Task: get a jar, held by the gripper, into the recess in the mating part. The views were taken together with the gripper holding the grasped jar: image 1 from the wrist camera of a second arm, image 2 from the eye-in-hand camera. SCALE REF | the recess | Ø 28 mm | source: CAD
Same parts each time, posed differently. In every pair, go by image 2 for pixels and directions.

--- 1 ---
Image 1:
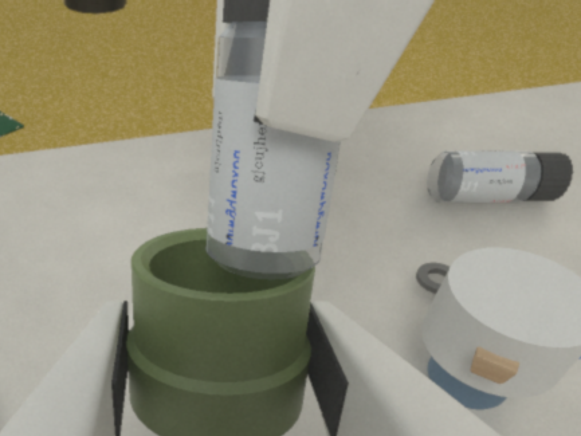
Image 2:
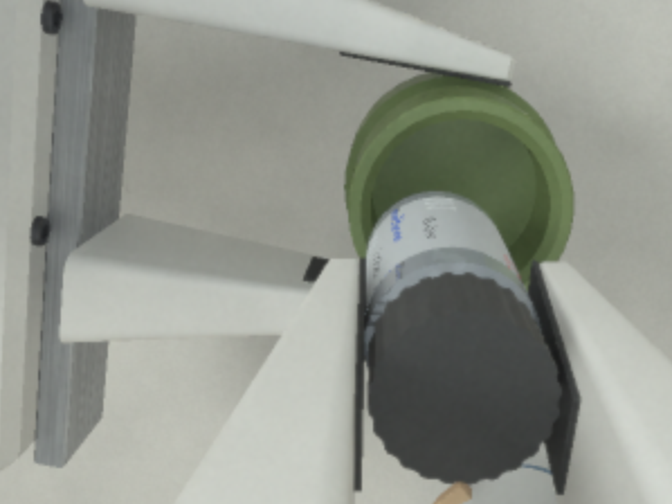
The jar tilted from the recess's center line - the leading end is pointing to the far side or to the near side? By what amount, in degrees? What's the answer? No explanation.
near side, 2 deg

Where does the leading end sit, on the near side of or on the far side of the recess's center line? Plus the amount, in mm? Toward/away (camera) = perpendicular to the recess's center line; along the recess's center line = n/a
far side, 5.3 mm

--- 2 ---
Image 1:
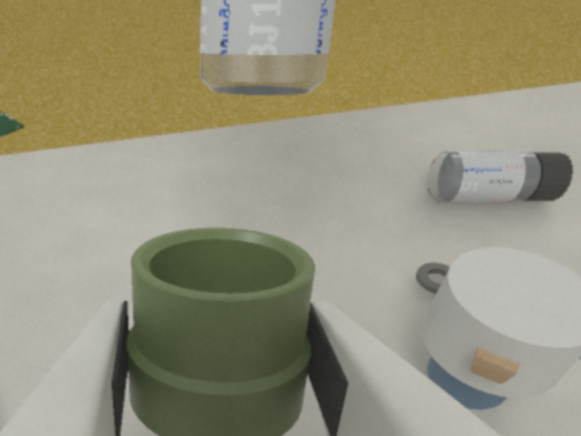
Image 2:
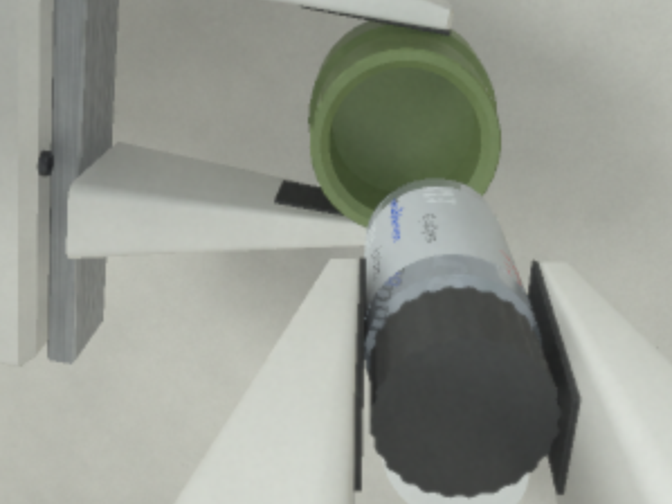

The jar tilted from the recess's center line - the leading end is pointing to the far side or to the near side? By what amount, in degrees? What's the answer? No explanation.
0 deg

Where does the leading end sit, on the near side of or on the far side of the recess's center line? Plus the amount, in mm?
far side, 6.7 mm

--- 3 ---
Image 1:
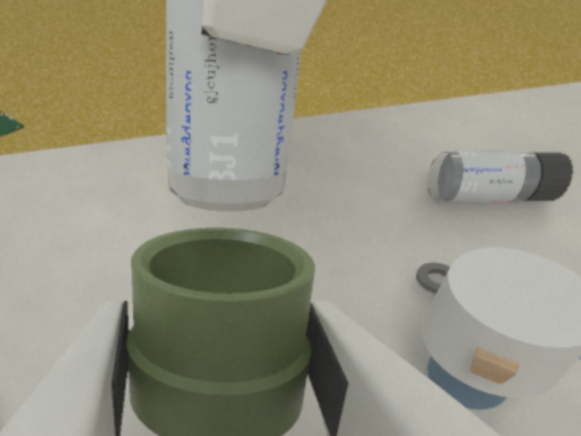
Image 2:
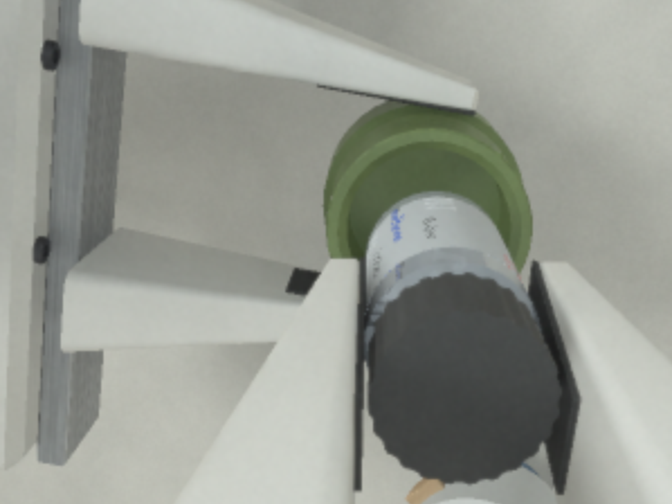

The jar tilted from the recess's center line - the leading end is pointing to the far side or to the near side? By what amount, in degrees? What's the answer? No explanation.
0 deg

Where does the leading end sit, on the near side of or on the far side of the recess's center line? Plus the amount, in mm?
0.0 mm
